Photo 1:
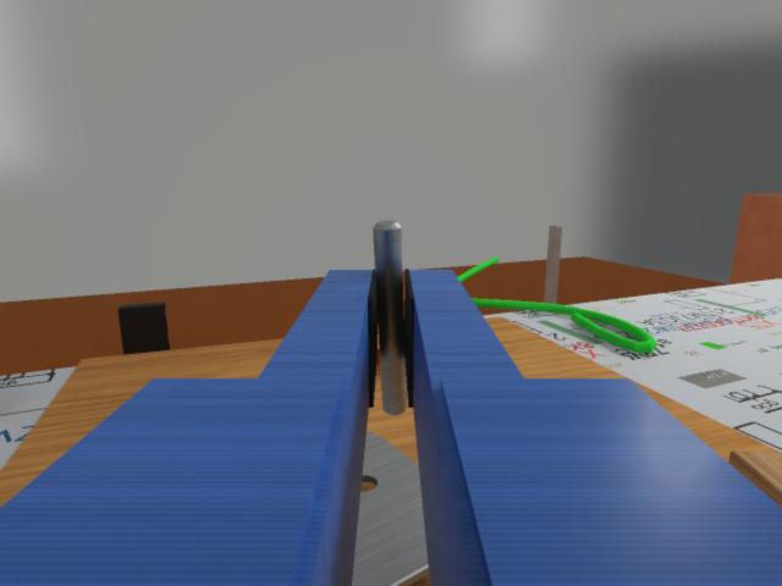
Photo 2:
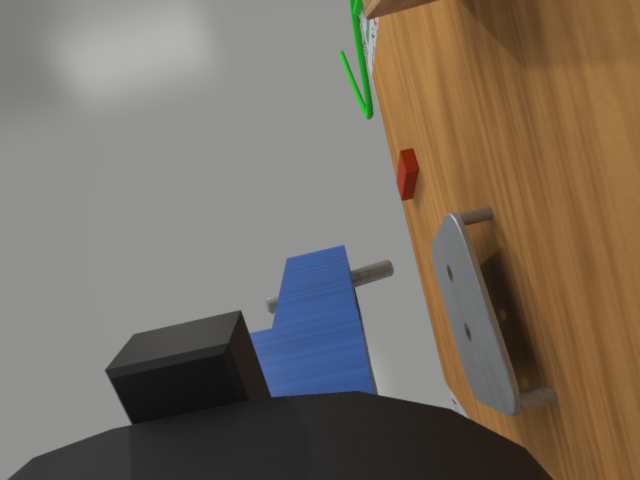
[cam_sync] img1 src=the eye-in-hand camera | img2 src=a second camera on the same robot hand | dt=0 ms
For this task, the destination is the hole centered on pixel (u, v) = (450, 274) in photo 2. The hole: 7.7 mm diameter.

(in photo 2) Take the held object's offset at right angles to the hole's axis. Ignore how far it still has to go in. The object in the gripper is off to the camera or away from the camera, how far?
To the camera, 3.2 mm.
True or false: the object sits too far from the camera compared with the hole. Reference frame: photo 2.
False
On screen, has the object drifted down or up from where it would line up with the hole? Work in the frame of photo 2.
Up
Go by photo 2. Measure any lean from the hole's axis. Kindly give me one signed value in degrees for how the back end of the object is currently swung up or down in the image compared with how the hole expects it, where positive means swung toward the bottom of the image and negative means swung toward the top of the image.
+4.9°
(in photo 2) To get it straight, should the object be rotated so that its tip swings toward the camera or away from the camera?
Toward the camera
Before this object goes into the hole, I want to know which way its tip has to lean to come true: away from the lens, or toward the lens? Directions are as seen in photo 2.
Toward the lens
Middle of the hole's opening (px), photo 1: [364, 483]
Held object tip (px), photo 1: [394, 410]
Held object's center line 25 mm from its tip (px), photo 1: [391, 329]
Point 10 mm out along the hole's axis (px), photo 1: [364, 452]
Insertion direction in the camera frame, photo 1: [0.00, 0.97, 0.23]
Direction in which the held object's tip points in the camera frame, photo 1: [0.04, 0.94, 0.34]
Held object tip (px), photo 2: [391, 266]
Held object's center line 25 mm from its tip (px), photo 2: [333, 285]
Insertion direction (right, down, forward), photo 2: [0.97, -0.23, -0.08]
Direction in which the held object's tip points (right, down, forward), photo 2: [0.95, -0.30, 0.02]
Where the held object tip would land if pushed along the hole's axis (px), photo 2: [446, 254]
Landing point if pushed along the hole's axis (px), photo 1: [394, 481]
